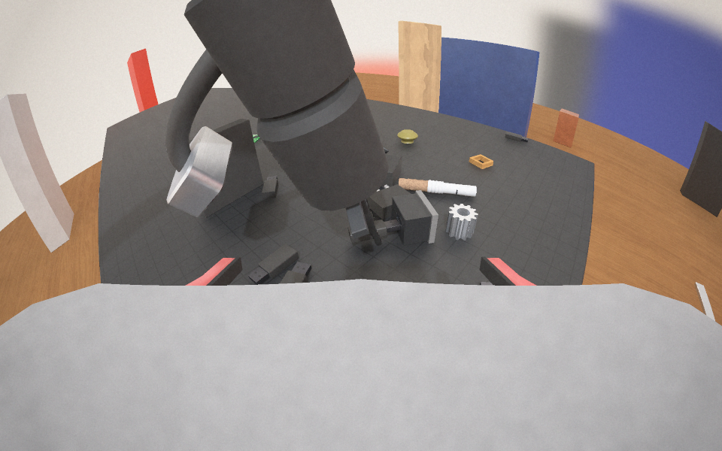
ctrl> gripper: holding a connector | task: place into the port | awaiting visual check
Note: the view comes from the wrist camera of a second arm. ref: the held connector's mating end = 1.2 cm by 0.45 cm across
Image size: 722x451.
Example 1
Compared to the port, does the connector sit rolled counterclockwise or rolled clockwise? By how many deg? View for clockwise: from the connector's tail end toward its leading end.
Can't tell exactly from this view: somewhere between 5° clockwise and 28° counterclockwise. I'd look again from closer, or from another side.
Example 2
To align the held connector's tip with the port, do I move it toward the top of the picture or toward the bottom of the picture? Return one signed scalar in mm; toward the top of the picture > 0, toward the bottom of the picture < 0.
3.9
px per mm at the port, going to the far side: 0.3
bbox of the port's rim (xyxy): [396, 212, 401, 226]
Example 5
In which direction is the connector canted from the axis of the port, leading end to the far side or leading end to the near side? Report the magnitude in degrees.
1° to the near side
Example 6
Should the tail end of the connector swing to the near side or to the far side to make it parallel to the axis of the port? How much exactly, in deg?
1° to the near side
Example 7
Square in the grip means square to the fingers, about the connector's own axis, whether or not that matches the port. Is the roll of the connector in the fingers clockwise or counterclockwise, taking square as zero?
counterclockwise
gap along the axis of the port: 0.3 mm
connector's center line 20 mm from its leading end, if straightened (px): (375, 228)
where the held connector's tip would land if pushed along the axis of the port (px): (398, 224)
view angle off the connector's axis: 77°
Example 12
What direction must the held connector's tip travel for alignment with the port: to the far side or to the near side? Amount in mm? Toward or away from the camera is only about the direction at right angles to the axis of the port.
Hard to tell from this view: probably between 11.0 mm to the near side and 3.0 mm to the far side. I'd look again from closer, or from another side.
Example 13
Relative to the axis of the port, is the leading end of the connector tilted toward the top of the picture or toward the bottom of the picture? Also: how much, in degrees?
3° up
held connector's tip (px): (398, 224)
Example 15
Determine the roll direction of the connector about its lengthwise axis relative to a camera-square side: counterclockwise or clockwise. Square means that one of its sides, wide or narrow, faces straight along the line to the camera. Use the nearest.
clockwise
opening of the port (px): (399, 219)
